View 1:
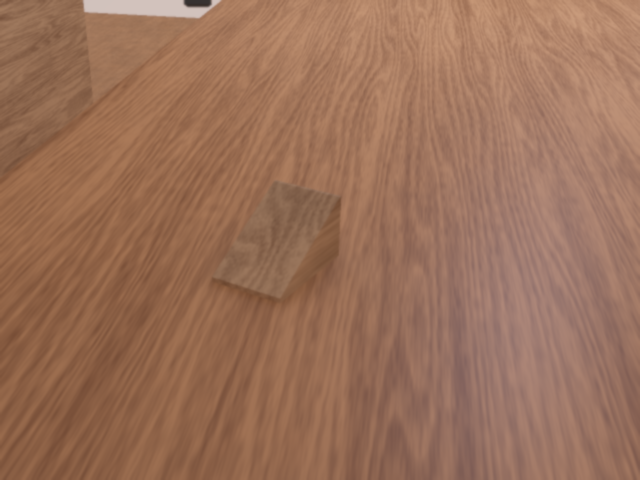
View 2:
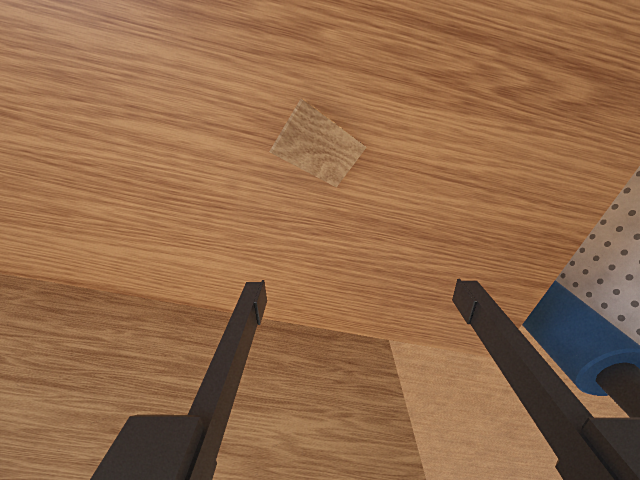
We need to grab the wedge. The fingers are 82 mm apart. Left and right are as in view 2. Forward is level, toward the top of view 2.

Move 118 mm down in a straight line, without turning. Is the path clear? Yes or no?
Yes
